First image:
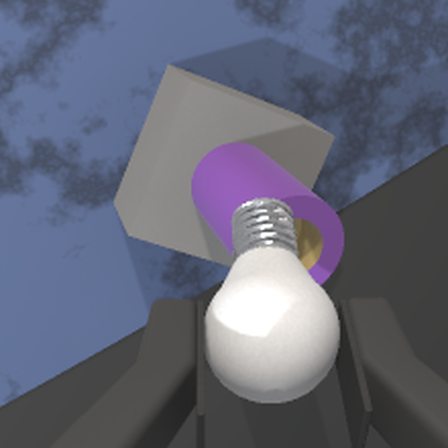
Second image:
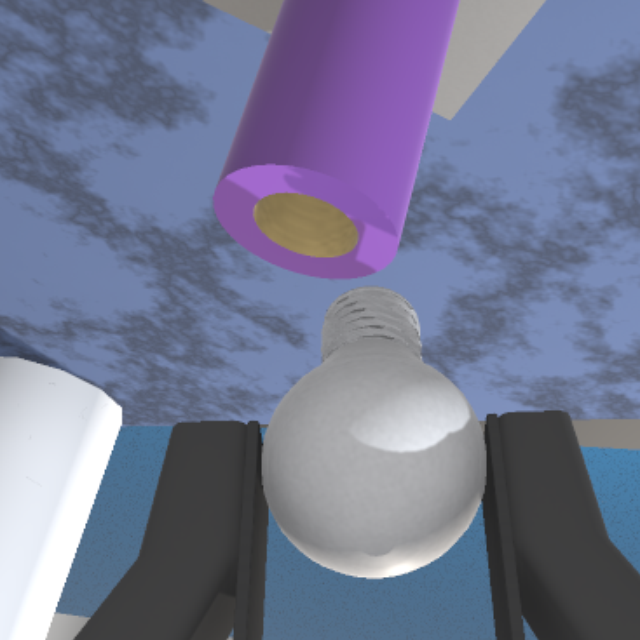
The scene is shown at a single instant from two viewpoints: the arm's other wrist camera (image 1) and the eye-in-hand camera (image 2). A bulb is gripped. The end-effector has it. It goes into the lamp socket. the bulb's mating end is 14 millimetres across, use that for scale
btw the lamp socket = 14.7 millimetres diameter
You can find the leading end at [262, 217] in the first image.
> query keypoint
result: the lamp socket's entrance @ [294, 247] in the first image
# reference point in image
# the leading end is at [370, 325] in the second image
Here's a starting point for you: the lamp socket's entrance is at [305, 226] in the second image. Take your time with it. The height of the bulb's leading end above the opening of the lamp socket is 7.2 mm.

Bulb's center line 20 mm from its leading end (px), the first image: [268, 292]
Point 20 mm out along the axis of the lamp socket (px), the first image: [327, 282]
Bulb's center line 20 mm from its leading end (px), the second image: [373, 410]
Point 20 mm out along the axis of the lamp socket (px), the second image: [267, 353]
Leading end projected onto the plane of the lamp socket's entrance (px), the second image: [381, 282]
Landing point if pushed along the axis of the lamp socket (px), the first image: [252, 207]

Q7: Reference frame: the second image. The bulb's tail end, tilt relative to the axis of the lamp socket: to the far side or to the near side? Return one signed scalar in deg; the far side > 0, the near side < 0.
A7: -30

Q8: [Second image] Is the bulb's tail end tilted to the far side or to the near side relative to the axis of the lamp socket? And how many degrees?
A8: Near side, 30 degrees

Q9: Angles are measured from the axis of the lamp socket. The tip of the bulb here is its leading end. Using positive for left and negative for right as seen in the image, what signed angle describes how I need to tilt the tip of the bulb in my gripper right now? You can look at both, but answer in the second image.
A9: -7°

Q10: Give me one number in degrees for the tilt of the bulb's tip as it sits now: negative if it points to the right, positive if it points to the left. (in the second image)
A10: +7°

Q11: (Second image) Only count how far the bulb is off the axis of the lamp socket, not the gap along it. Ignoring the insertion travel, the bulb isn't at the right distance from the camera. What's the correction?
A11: Bring it closer to the camera.

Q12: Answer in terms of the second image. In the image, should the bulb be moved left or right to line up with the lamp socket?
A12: Left

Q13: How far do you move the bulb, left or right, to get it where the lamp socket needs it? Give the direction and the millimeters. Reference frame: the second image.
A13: 12.3 mm left

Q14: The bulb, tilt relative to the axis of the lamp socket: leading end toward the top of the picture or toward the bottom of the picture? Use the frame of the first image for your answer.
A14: Up

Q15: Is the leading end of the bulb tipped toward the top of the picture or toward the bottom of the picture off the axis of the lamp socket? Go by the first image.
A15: Up

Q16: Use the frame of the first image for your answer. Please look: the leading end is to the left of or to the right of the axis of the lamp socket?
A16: Left

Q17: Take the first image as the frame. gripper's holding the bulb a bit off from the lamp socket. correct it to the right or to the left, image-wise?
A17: to the right
